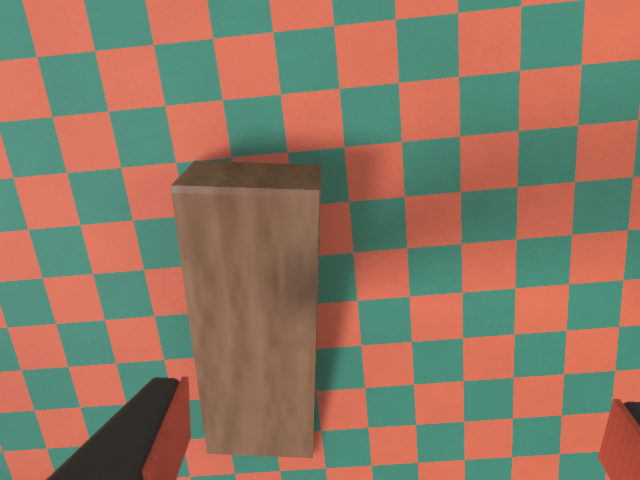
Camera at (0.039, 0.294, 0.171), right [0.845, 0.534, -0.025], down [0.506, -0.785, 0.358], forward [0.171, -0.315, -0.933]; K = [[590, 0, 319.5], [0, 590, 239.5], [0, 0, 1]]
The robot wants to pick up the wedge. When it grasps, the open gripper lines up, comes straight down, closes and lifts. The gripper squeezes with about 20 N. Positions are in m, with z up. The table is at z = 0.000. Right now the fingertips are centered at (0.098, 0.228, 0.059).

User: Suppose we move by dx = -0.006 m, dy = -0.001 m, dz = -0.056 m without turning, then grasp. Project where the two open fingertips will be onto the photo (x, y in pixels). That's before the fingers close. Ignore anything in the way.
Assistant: (213, 291) and (512, 306)

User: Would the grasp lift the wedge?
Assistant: No

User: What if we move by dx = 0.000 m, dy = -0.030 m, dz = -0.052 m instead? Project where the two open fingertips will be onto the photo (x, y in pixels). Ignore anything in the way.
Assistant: (184, 371) and (473, 385)

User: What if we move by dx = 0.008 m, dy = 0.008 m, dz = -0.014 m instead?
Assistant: (245, 363) and (627, 383)

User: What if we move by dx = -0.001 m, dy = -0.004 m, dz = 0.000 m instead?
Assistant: (178, 416) and (590, 437)

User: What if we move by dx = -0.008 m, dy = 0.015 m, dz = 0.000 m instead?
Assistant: (187, 343) and (621, 365)

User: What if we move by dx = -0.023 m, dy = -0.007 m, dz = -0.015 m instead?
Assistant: (108, 348) and (488, 367)
